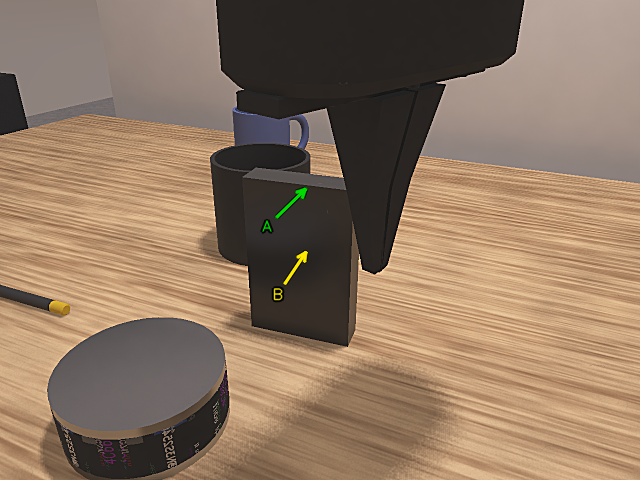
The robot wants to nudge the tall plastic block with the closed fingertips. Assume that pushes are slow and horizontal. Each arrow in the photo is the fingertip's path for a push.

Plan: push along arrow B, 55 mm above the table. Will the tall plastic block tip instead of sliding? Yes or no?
Yes

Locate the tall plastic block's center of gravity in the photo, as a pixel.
(302, 258)
